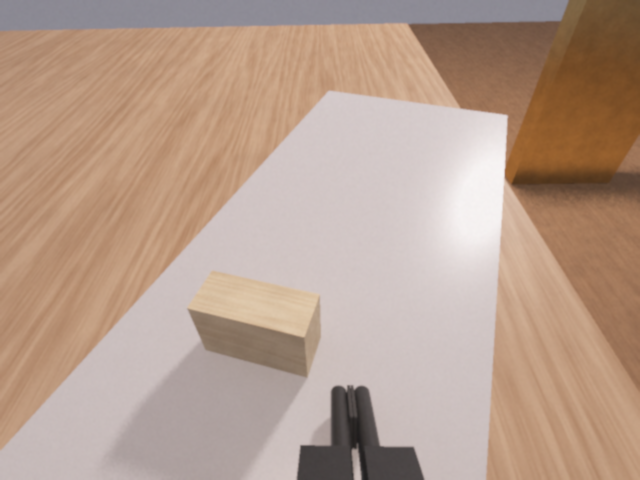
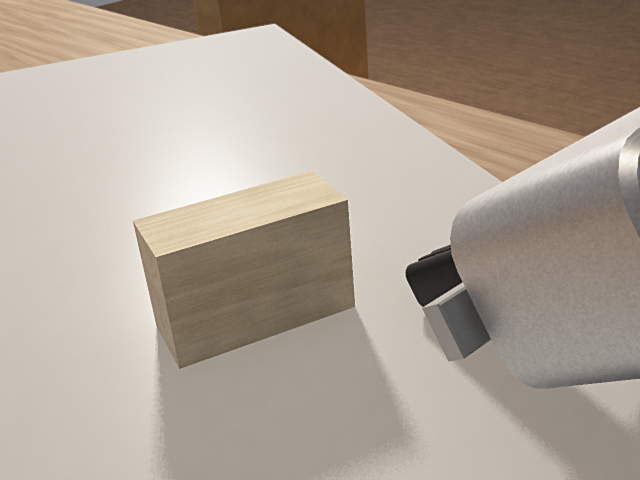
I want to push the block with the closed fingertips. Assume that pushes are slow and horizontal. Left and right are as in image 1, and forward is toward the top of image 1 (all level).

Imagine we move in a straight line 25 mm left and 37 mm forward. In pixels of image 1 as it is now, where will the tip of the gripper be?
[299, 331]

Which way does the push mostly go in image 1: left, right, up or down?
up

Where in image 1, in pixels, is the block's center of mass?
[259, 323]

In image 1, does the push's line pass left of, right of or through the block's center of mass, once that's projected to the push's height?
Right of it

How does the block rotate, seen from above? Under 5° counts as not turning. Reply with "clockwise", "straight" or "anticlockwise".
anticlockwise
